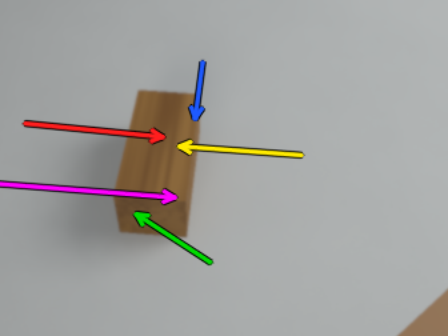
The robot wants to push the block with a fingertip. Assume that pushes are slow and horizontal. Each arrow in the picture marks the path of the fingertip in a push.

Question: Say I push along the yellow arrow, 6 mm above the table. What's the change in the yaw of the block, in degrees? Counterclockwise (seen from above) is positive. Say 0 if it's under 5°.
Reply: 29
